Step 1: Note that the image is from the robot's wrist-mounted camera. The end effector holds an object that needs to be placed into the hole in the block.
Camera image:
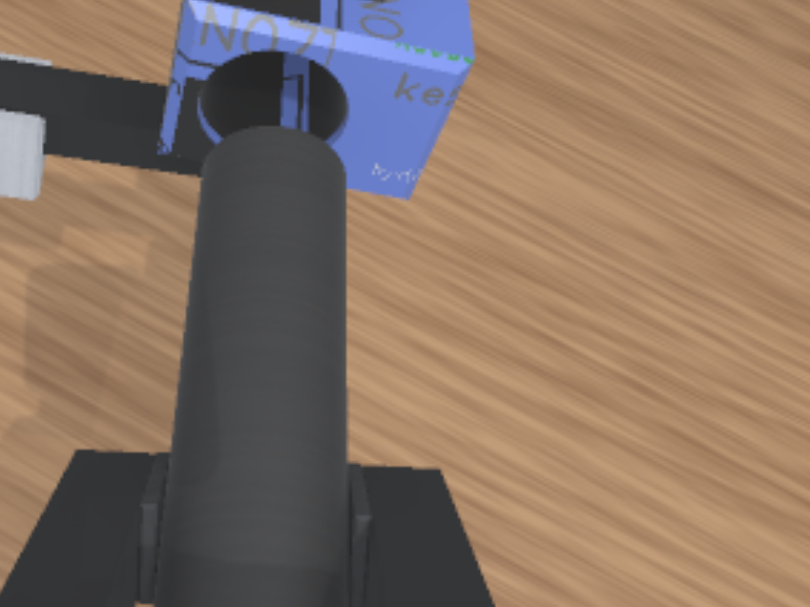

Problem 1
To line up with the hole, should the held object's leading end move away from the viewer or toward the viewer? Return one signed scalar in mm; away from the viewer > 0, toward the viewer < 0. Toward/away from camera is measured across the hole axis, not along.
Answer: -1.5
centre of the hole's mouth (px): (273, 111)
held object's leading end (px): (273, 179)
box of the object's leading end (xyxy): [201, 126, 345, 227]
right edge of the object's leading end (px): (345, 183)
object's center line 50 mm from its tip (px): (259, 436)
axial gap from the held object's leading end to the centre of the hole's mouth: 15.3 mm
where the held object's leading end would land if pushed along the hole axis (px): (277, 117)
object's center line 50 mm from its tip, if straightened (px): (259, 436)
